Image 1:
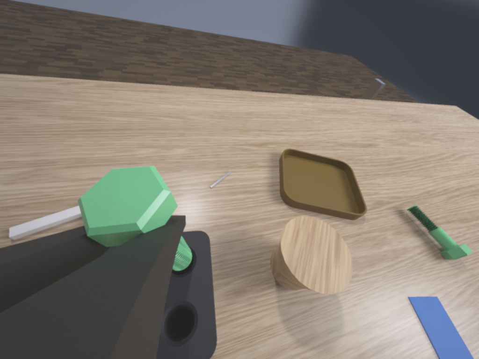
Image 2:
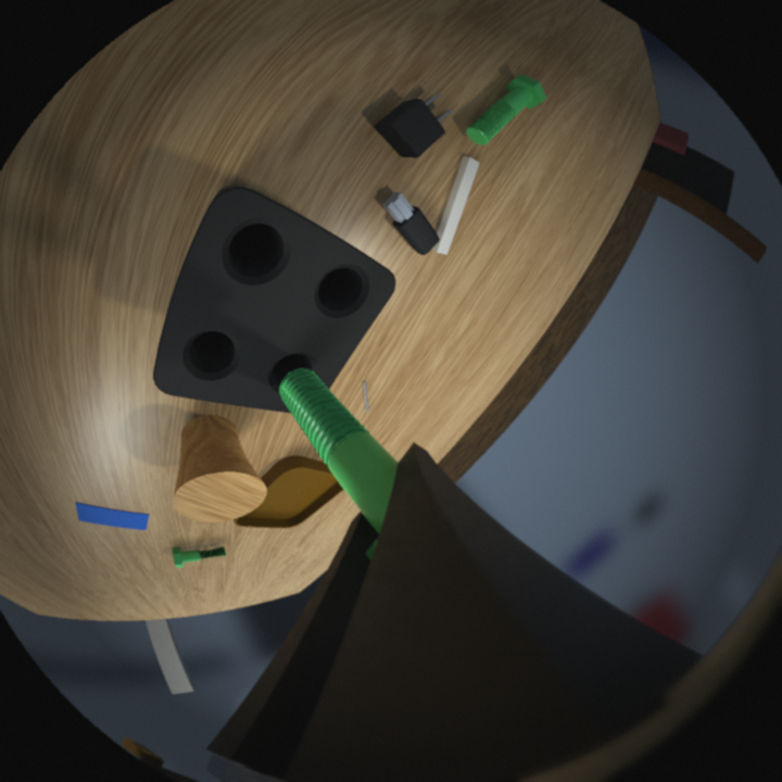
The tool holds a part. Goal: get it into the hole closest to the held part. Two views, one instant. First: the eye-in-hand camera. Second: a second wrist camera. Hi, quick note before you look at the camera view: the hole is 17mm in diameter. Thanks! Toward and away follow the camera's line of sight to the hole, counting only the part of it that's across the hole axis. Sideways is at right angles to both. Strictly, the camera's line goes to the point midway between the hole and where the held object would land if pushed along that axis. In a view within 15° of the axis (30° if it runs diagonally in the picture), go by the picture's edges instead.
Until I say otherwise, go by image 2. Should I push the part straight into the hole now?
Not yet. Tilt the part's rear end 8° to the left and 6° further from the camera, pivoting on its leading end. Then push it straight in.
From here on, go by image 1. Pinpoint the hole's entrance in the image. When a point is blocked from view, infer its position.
(180, 260)
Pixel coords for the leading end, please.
(180, 258)
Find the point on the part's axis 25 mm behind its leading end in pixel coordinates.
(169, 245)
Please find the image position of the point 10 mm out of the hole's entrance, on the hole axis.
(179, 256)
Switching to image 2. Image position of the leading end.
(298, 386)
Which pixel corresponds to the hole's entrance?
(293, 374)
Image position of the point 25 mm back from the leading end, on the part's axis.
(328, 425)
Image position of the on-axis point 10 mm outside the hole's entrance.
(301, 390)
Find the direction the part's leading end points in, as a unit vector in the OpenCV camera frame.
[-0.60, -0.50, 0.62]
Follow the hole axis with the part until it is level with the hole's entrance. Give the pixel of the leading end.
(293, 374)
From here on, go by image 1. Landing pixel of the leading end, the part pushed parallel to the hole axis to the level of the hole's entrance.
(180, 261)
